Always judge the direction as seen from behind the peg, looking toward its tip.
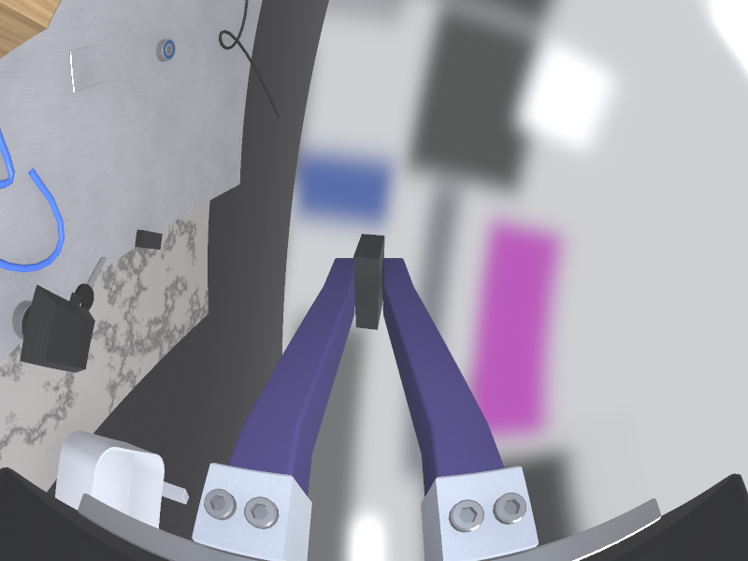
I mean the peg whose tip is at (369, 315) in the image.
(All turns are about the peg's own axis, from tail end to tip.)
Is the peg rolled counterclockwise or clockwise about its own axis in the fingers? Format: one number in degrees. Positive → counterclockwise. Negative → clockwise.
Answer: -8
